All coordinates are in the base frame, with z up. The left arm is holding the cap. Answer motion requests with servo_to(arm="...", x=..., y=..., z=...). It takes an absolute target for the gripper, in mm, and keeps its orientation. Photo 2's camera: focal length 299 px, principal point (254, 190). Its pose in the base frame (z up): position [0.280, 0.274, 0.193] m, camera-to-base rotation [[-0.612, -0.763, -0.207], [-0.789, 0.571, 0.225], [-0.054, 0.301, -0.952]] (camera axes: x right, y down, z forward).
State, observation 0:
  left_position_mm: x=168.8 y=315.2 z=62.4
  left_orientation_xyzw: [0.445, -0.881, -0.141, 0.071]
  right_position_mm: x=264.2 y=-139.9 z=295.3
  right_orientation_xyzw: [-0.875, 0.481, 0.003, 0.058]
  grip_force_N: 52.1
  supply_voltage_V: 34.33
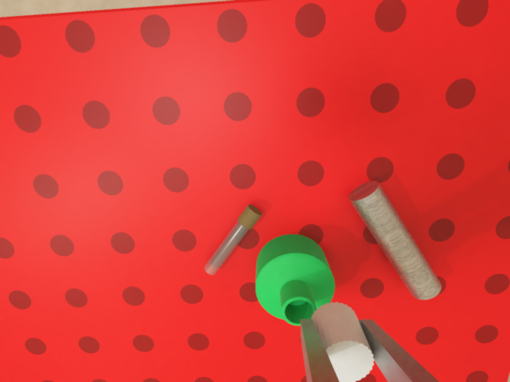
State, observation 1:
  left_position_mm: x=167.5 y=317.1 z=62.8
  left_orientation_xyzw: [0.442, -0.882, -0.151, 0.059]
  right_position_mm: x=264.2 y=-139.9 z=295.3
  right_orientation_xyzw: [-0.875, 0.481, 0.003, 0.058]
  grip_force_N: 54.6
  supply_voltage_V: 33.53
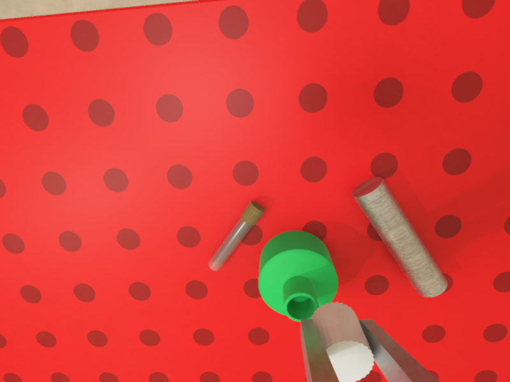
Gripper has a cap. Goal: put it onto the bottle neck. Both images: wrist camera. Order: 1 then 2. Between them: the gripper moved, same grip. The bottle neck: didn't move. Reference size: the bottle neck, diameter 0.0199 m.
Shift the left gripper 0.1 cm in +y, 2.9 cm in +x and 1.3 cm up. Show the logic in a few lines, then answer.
Now at x=167.5 y=317.1 z=62.8
Move by x=29.0 y=1.0 z=13.0
x: 167.5 + 29.0 = 196.5
y: 317.1 + 1.0 = 318.1
z: 62.8 + 13.0 = 75.8
Final answer: servo_to(arm="left", x=196.5, y=318.1, z=75.8)
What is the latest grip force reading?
54.6 N
